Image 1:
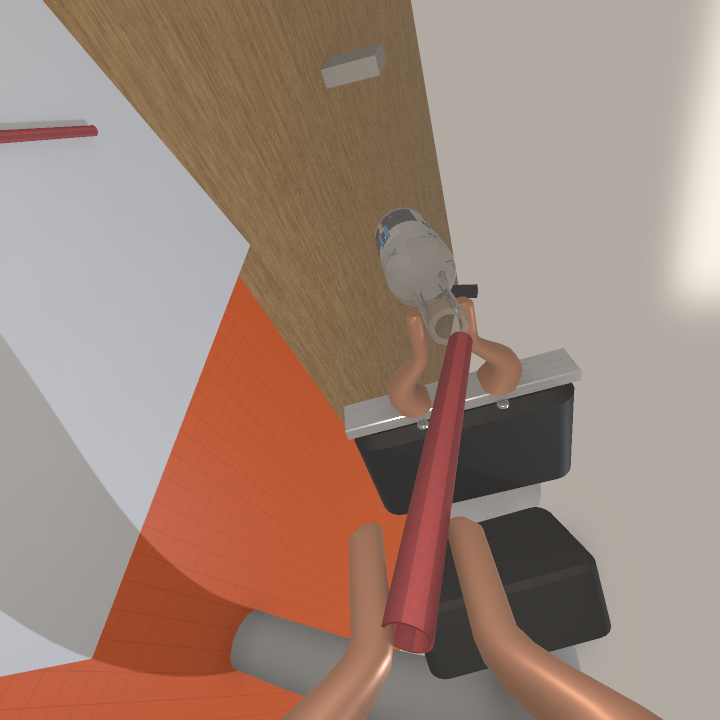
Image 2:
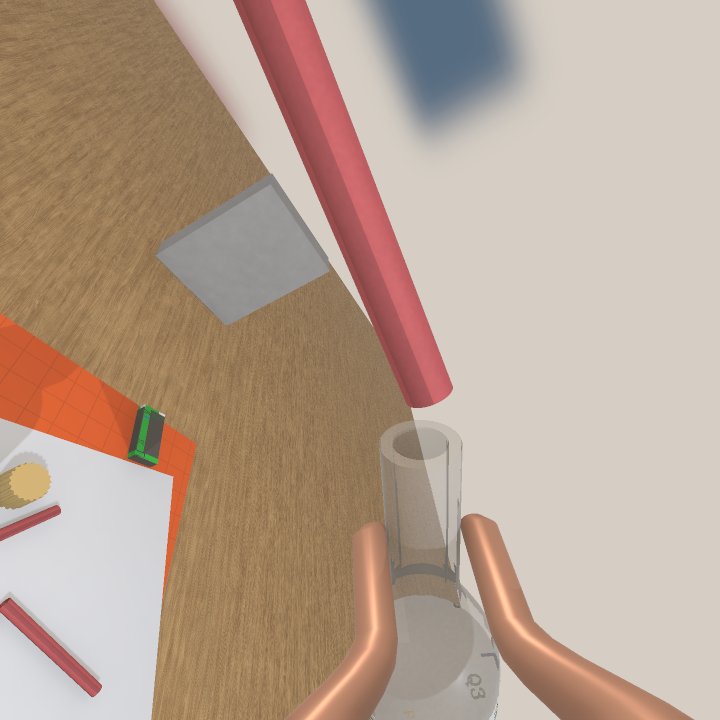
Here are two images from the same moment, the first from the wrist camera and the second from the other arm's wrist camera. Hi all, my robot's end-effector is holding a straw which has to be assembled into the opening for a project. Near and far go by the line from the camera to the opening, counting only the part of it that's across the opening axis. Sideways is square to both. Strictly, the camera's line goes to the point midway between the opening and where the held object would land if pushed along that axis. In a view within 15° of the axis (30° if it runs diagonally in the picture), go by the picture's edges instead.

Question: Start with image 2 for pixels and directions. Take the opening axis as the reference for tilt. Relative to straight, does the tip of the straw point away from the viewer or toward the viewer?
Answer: toward

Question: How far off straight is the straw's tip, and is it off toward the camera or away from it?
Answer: 2°, toward the camera

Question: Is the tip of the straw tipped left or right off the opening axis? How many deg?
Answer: Right, 19°

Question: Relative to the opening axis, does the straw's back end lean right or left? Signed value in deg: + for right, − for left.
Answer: -19

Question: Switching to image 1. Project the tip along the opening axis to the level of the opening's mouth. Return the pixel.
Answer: (453,328)

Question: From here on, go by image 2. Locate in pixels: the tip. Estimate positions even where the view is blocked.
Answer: (429,394)

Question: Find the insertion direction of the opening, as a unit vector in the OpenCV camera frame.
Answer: [0.08, 0.91, 0.41]

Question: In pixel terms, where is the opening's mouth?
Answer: (420,442)

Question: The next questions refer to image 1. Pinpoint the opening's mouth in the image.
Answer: (448,326)

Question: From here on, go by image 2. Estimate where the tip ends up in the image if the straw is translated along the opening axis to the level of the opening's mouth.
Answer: (429,445)

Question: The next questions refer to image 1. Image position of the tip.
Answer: (460,342)

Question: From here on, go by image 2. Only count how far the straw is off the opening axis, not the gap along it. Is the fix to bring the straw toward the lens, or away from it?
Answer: Away from the lens, 1 mm.

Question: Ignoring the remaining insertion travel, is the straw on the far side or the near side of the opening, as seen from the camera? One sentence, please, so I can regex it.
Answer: It is on the near side.

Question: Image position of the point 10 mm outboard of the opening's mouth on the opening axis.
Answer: (418,388)

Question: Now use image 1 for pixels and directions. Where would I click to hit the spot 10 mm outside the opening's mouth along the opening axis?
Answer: (456,341)

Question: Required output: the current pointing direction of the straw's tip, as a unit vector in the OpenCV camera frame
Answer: [0.28, -0.50, 0.82]

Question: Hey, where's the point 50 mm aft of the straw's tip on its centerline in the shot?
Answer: (440,452)
